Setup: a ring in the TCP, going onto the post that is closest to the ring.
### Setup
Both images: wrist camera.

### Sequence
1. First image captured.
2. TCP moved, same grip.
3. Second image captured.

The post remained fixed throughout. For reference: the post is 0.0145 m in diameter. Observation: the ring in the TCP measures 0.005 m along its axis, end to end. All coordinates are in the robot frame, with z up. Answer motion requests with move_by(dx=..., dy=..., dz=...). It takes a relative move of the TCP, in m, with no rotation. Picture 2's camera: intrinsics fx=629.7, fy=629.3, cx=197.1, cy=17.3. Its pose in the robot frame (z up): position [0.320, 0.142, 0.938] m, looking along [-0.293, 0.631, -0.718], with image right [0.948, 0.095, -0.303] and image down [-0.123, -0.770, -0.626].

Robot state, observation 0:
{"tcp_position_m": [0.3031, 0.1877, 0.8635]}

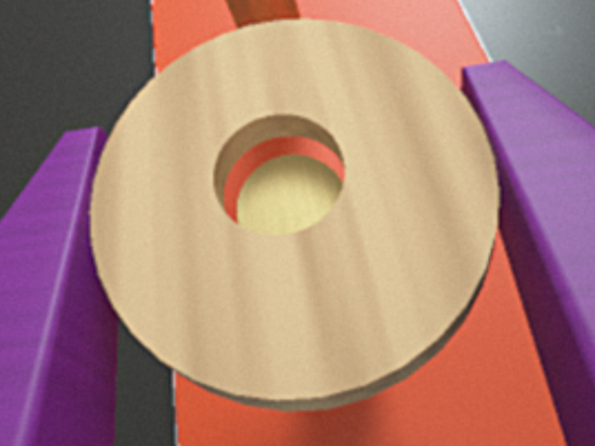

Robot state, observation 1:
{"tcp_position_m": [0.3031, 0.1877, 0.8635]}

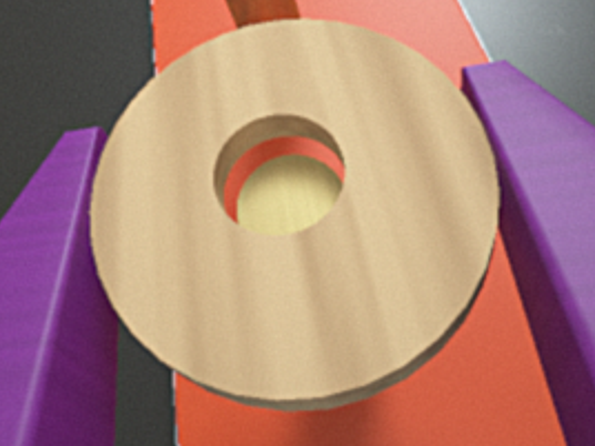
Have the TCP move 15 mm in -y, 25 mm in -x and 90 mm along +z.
move_by(dx=-0.0250, dy=-0.0150, dz=0.0900)
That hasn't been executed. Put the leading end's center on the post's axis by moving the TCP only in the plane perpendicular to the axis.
move_by(dx=0.0006, dy=-0.0015, dz=0.0000)
